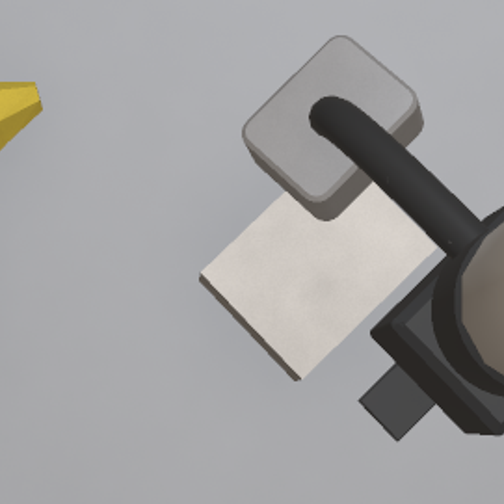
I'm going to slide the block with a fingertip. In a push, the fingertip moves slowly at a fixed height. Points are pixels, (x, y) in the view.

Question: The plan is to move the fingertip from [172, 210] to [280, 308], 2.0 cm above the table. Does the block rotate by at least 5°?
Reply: Yes.
